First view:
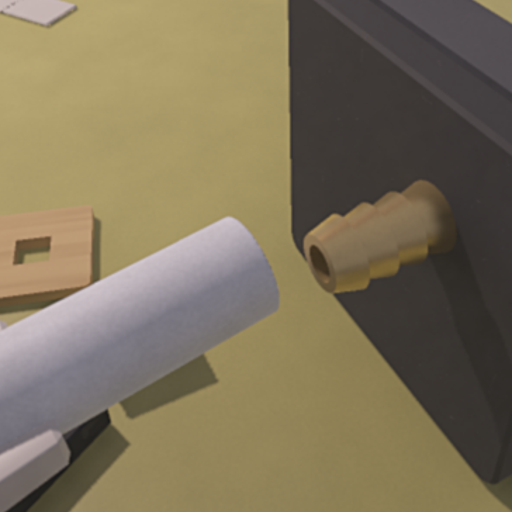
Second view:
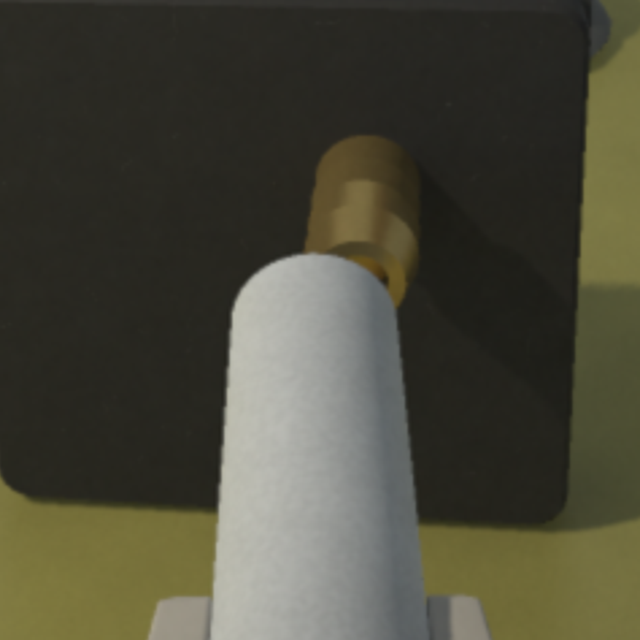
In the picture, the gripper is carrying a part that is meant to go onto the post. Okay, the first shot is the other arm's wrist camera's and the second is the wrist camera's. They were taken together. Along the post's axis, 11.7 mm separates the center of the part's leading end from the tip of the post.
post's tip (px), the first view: [319, 263]
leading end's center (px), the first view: [251, 264]
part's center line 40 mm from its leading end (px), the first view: [44, 375]
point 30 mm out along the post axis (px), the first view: [169, 326]
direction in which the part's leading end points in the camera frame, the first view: [0.83, -0.40, 0.39]
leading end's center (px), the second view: [314, 322]
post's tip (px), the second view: [359, 282]
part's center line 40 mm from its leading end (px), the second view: [318, 594]
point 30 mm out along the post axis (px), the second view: [345, 437]
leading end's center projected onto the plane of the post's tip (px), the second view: [321, 269]
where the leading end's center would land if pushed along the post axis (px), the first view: [306, 241]

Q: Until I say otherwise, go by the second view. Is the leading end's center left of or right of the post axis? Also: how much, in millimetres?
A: left, 4.9 mm

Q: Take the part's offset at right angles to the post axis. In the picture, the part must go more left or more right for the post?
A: More right

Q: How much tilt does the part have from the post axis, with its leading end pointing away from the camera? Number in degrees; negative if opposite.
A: -2.7

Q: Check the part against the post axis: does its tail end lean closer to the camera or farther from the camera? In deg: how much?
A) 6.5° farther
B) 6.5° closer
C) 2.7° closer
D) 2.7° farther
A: D

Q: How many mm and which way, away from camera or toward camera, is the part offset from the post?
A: 1.2 mm toward the camera.

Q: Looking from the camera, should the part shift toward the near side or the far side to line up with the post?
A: Far side

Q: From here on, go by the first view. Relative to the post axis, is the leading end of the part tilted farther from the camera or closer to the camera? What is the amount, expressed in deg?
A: farther, 0.7°

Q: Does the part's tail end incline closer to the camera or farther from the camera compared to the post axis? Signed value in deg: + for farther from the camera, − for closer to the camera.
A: -0.7

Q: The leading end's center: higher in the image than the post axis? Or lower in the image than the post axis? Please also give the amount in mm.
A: higher, 4.7 mm

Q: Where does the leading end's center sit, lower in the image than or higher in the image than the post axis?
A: higher
